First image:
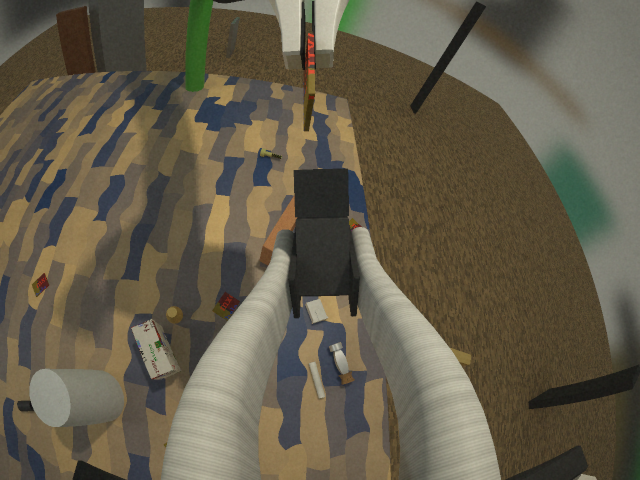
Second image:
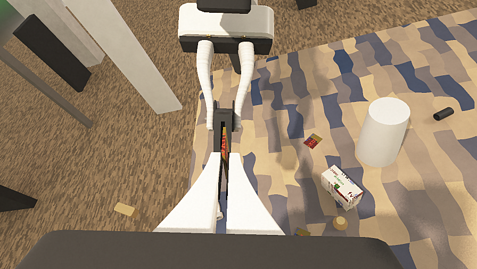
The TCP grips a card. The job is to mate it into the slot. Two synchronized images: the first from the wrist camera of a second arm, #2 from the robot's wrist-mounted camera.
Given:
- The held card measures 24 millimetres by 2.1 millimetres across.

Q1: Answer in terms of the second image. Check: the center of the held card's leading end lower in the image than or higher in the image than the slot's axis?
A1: Higher
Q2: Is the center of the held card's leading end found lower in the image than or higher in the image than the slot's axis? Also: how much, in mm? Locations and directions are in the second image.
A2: Higher, 1.8 mm
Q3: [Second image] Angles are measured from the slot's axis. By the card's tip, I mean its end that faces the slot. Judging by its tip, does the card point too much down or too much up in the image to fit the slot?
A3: up
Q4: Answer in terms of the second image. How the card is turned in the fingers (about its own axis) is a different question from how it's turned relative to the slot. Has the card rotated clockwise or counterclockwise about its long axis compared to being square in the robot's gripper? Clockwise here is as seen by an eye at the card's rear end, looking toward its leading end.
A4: Counterclockwise
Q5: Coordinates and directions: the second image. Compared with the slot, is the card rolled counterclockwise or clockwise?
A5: Counterclockwise
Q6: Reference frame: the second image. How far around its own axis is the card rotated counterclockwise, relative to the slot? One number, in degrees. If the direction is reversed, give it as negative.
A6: 8.1
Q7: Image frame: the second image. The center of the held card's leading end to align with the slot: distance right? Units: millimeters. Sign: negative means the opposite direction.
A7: -3.9
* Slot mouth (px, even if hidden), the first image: (321, 172)
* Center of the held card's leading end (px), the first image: (308, 114)
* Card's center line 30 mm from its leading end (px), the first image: (308, 57)
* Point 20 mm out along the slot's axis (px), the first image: (319, 118)
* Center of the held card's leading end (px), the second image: (226, 140)
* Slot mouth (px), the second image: (222, 135)
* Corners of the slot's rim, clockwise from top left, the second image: (220, 121), (224, 121), (224, 149), (220, 149)
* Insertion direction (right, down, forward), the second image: [-0.01, -0.25, 0.97]
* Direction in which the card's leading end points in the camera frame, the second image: [-0.01, -0.54, 0.84]
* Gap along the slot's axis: 21.1 mm
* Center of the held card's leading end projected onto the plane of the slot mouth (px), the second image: (227, 133)
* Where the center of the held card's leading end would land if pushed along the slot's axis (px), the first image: (310, 172)
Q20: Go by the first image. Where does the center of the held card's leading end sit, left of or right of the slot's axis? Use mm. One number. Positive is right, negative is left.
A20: -3.9
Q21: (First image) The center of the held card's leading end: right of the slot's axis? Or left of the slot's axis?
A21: Left
